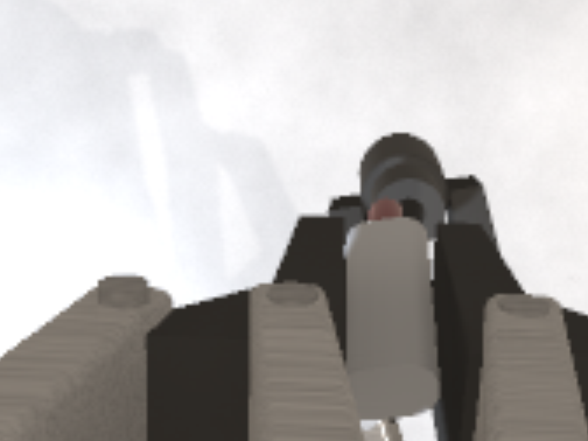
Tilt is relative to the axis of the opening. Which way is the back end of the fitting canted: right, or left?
It's canted left.
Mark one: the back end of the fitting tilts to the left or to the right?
left
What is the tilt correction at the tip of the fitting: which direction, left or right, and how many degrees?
Left, 4°
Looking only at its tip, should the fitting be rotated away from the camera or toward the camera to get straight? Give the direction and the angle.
Away from the camera, 10°
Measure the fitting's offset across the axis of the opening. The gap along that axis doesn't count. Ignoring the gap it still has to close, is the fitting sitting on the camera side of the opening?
Yes
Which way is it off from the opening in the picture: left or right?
Left
